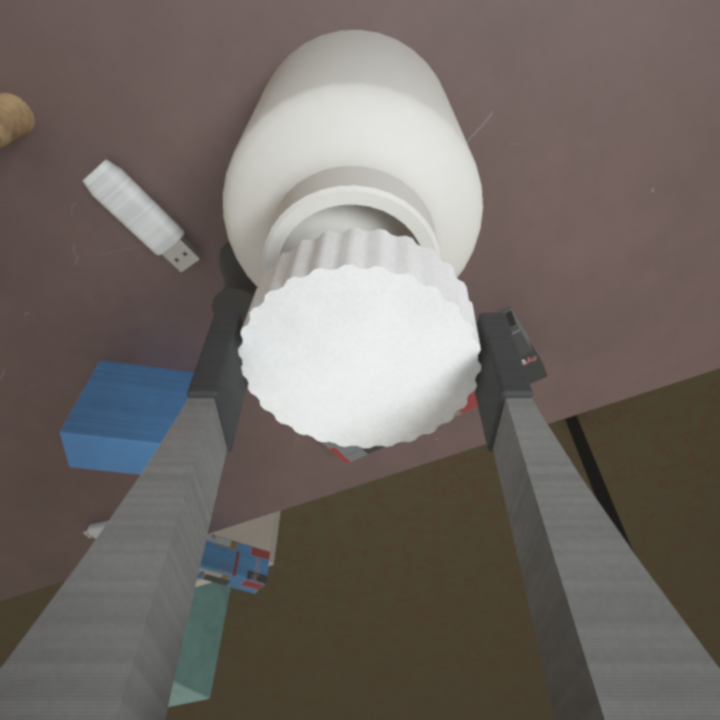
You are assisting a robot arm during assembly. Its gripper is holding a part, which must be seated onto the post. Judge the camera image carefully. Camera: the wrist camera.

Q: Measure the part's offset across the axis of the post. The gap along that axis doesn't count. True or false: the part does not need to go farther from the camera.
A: True

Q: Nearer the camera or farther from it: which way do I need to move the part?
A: Nearer the camera.

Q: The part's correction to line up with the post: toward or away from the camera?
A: Toward

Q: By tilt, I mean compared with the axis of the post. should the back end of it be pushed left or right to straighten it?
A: right

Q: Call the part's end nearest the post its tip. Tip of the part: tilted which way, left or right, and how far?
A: 3° to the right

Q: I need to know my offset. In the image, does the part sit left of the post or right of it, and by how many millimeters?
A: Right of it, 3 mm
